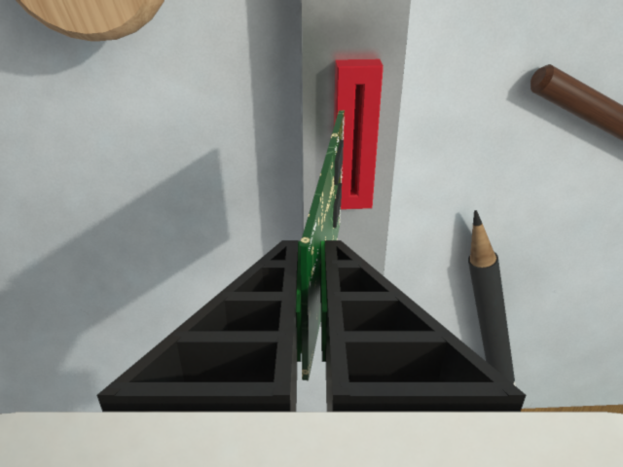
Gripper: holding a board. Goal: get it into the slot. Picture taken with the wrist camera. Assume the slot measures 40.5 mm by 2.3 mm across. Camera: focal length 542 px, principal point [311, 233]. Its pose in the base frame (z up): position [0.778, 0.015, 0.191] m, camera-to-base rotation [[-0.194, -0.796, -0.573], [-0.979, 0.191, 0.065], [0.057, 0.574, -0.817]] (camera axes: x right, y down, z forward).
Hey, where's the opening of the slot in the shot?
[356, 144]
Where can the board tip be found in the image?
[339, 170]
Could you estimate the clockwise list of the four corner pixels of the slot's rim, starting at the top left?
[355, 85], [363, 85], [357, 195], [350, 195]
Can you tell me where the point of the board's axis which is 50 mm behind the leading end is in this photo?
[315, 273]
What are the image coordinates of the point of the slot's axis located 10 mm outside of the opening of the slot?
[360, 157]
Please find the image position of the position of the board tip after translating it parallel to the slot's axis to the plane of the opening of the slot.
[334, 145]
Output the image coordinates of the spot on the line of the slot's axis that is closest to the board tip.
[363, 168]
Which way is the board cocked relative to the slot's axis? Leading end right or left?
Right
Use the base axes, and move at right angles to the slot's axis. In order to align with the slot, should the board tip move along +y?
No
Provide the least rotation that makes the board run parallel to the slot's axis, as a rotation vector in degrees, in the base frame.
[12, -2, 0]
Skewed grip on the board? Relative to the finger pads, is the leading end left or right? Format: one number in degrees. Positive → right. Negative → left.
9
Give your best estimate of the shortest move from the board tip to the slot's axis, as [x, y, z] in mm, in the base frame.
[-1.1, -7.4, 0.0]
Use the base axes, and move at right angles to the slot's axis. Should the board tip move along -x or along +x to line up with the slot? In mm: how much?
-x, 1.1 mm
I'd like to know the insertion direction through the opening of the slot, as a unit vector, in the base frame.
[0.00, 0.00, -1.00]
